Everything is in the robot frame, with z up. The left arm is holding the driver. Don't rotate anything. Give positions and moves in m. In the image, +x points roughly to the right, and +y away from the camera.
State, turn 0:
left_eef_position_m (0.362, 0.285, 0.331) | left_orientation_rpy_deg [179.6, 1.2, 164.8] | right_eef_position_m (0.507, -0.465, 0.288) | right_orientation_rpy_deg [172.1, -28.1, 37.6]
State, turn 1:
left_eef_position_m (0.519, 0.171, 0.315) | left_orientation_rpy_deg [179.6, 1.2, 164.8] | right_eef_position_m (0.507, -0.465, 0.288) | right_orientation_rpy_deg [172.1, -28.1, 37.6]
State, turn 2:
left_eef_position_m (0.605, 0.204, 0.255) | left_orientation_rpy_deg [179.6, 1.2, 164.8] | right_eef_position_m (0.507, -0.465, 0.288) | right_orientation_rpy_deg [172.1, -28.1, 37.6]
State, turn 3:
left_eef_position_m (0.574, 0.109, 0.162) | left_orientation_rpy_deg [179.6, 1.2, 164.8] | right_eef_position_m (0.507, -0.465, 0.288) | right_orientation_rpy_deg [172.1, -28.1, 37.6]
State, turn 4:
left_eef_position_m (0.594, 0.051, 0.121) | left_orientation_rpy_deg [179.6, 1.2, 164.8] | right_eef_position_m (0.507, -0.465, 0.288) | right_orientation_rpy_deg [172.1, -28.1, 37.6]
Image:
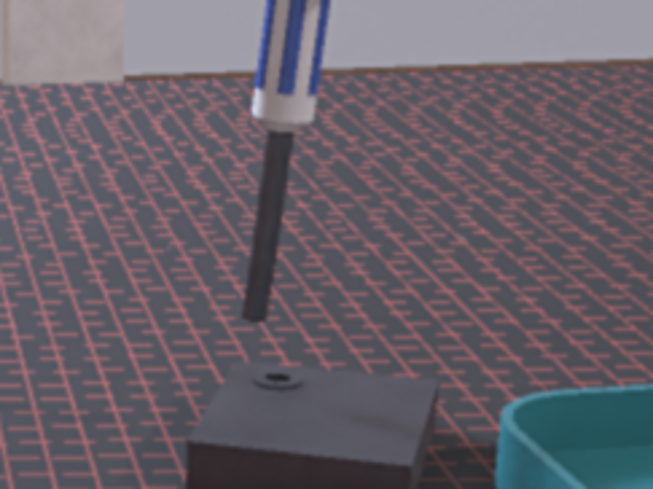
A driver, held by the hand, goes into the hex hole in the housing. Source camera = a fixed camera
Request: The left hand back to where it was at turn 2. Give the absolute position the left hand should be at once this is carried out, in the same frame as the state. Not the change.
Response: (0.605, 0.204, 0.255)
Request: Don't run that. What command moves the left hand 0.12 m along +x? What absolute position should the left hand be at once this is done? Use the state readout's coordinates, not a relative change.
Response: (0.714, 0.051, 0.121)
